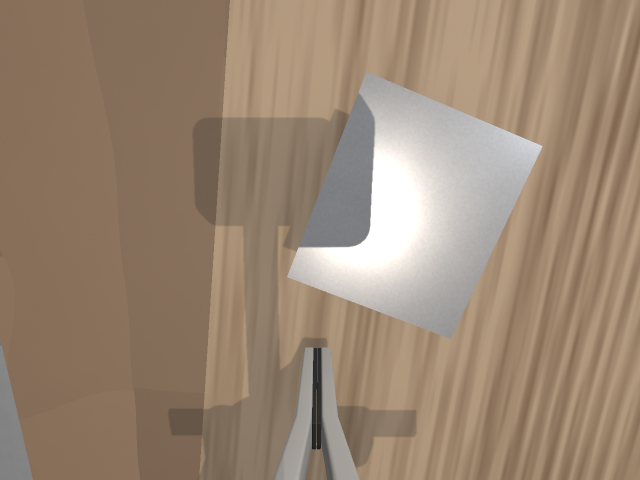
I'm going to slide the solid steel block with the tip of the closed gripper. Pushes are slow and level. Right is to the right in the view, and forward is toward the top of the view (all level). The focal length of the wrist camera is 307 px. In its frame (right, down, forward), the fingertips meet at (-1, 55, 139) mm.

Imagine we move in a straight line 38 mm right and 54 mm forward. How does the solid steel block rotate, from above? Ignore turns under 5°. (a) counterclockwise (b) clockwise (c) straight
a

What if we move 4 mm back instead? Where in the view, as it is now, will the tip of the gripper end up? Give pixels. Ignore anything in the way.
(317, 370)

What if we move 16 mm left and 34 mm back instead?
(282, 430)

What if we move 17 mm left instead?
(279, 361)

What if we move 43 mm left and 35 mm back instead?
(224, 431)
